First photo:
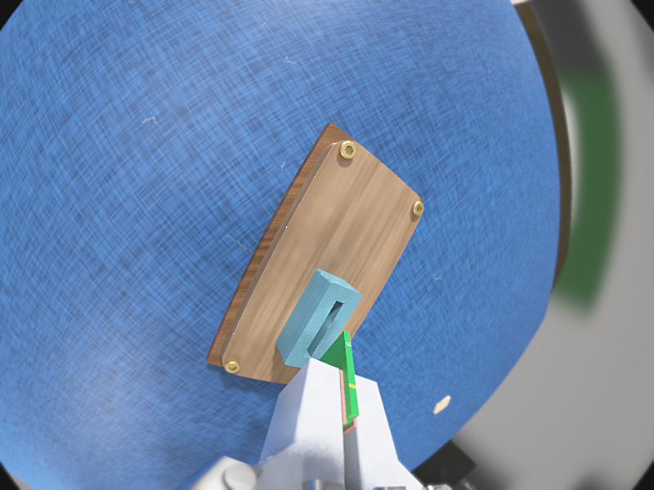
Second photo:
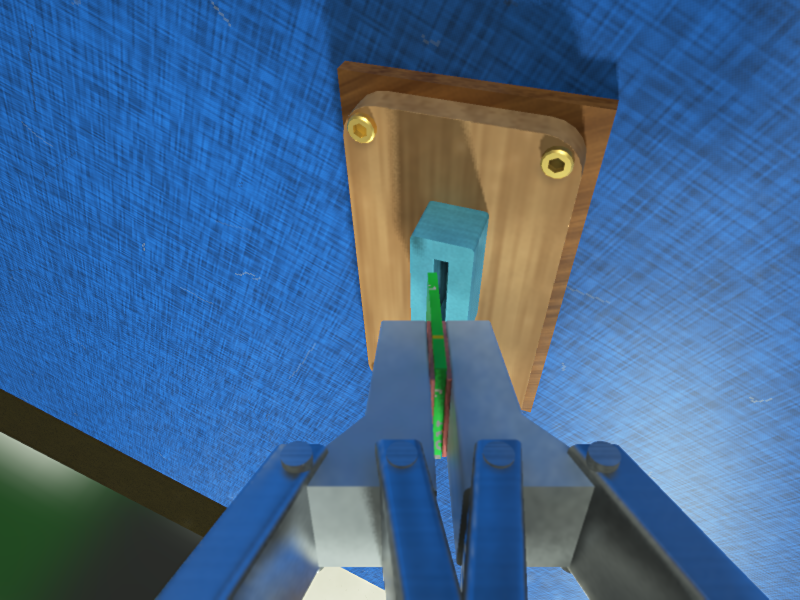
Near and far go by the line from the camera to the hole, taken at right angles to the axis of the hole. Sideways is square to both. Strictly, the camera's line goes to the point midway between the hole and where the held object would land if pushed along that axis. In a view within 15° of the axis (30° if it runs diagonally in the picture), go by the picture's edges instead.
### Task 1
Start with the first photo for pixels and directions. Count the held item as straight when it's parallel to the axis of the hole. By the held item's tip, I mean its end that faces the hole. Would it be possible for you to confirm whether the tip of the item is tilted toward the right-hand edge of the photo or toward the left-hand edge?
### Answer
It is tilted toward the right-hand edge.
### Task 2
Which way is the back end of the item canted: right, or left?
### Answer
It's canted left.
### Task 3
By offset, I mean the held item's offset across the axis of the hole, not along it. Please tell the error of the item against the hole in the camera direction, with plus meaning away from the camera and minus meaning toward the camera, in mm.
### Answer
+1.5 mm
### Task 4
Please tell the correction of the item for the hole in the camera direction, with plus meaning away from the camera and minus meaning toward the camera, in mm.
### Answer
-1.5 mm
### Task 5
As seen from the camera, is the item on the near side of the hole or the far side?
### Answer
far
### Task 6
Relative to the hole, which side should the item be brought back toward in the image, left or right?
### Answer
Right
